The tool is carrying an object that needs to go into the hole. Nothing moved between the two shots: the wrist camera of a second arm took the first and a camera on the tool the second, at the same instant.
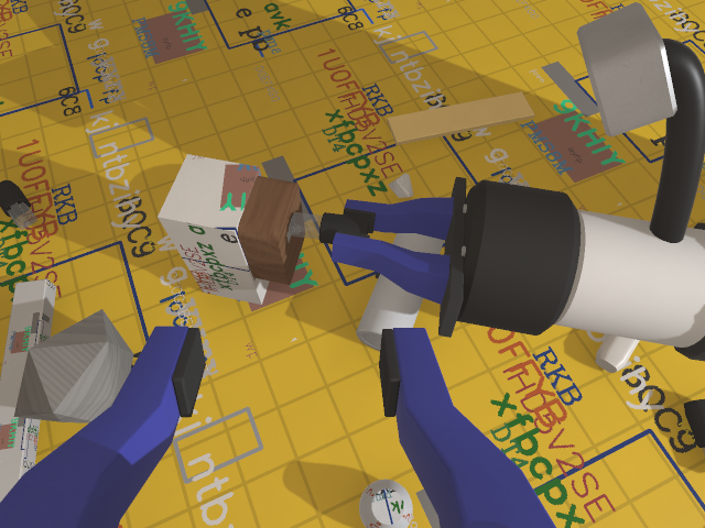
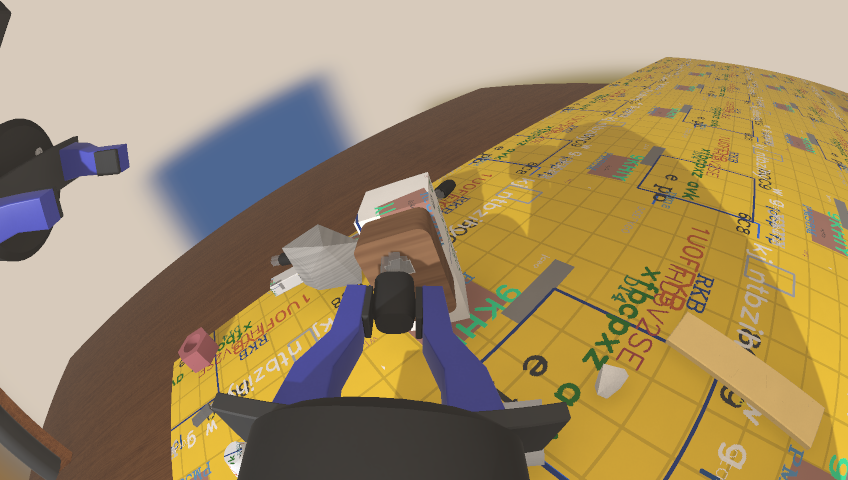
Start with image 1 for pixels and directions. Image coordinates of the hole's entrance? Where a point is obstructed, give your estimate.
(291, 229)

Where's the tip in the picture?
(292, 223)

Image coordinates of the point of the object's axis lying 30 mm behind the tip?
(350, 231)

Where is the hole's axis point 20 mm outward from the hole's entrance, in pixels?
(328, 236)

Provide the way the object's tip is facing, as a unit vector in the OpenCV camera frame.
[-0.99, -0.13, 0.07]

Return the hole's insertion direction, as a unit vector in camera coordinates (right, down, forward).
[-0.98, -0.19, 0.11]

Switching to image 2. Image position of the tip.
(394, 261)

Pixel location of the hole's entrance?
(399, 269)

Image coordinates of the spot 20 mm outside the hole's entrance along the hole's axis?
(397, 298)

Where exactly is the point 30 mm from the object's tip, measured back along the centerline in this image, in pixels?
(394, 307)

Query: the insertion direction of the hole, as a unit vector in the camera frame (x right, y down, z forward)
[-0.01, -0.57, 0.82]

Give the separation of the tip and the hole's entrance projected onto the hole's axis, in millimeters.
1.7 mm

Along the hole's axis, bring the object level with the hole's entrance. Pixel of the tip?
(394, 259)

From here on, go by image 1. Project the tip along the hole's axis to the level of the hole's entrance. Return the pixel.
(289, 223)

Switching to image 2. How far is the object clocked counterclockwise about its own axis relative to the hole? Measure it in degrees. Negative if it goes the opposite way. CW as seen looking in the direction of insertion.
-20

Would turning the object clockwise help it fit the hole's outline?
No.

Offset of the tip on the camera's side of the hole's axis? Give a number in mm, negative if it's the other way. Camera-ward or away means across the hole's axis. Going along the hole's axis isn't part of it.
5.3

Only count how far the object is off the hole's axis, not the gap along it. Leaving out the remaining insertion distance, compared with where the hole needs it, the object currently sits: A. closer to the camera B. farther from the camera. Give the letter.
A

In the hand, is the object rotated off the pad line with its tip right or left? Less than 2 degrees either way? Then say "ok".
Left

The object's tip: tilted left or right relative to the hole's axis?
Left

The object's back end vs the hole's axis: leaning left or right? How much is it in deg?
Right, 4 degrees

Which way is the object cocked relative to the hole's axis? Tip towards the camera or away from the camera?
Away

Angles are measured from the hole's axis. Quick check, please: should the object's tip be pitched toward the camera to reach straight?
Yes

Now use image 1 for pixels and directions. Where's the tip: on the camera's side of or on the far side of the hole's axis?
Camera's side
